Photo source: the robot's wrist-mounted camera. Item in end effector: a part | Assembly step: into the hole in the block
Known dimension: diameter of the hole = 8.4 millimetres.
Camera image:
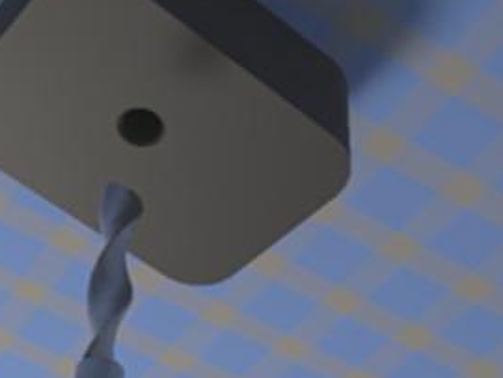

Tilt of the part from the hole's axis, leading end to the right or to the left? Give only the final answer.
Left
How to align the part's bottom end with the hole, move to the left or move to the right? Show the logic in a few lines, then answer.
Leading end at (123, 193), hole at (141, 127)
Gap along the axis ≈ 18.9 mm
Pushed straight in, it lands at (136, 130)
Its miss has a component of 4.0 px to the left
Scale that way ≈ 5.15 px/mm
Offset = 4.0 / 5.15 = 0.8 mm
So: Right
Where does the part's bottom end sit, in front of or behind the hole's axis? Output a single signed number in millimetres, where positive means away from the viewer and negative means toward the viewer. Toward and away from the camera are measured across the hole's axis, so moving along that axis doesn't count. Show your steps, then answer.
Leading end at (123, 193), hole at (141, 127)
Gap along the axis ≈ 18.9 mm
Pushed straight in, it lands at (136, 130)
Its miss has a component of 4.4 px away from the viewer
Scale that way ≈ 4.1 px/mm
Offset = 4.4 / 4.1 = 1.1 mm
So: 1.1
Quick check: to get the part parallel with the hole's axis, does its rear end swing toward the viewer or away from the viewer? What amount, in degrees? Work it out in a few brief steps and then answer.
Leading end at (123, 193)
30 mm back along its center line: (105, 327)
If it were straight, that would be at (99, 314)
The difference has a component of 12.6 px away from the viewer
At about 4.12 px/mm, that's 12.6 / 4.12 = 3.1 mm
Its rear end leans asin(3.1 / 30) = 6° that way, so its leading end points toward the viewer
So: Toward, 6°
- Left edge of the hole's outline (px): (120, 123)
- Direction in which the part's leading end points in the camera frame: [0.10, -0.76, 0.65]
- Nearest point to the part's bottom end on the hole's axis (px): (128, 189)
